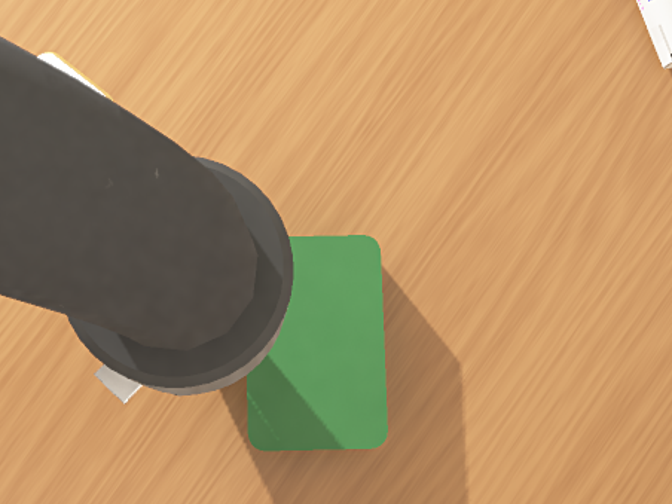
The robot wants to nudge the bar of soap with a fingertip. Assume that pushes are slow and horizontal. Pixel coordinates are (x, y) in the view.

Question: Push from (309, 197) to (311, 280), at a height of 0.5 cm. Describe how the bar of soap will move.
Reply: It slides along with almost no turn.
